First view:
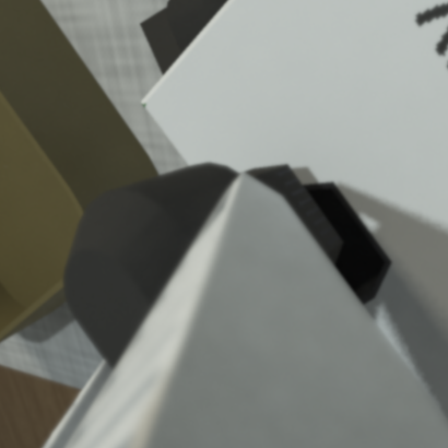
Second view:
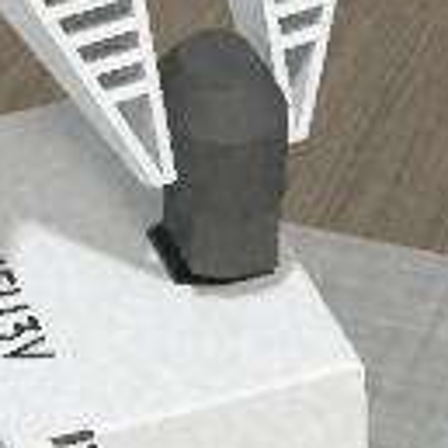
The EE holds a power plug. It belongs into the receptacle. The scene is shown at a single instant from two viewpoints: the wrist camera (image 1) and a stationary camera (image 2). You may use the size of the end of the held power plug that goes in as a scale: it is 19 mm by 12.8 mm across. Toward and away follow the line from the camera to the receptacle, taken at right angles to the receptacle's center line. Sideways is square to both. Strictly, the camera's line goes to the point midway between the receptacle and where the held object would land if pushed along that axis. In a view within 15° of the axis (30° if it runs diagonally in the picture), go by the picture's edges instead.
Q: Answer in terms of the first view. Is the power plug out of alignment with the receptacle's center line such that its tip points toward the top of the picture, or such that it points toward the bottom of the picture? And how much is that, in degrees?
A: 4.6° down
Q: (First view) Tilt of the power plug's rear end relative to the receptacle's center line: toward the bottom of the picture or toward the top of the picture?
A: Up
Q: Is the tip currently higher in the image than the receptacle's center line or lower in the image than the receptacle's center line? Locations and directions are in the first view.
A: Higher
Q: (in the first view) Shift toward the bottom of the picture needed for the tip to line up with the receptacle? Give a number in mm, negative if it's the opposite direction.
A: +6
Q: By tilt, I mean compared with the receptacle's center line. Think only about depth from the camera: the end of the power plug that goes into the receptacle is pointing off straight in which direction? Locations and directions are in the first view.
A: Toward the camera
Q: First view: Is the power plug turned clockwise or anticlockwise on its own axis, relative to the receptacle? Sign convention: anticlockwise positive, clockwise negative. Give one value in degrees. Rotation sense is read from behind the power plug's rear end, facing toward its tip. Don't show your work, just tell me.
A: +1.3
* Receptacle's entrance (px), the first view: (326, 247)
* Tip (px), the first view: (286, 226)
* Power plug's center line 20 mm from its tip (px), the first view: (202, 272)
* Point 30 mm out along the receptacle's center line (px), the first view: (226, 337)
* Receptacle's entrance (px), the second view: (205, 246)
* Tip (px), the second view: (216, 239)
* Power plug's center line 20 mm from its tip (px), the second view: (218, 136)
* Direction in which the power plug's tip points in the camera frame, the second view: [0.00, 0.75, 0.66]
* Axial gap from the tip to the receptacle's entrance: 6 mm
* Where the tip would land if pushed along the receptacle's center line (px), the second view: (218, 268)
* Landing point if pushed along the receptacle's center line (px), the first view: (302, 214)
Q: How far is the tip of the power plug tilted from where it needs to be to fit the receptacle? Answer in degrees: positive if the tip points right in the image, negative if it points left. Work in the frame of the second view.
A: -3.5°
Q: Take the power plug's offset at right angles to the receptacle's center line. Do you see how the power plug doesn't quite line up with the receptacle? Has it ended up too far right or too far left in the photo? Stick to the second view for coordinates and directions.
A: It's ended up too far right.
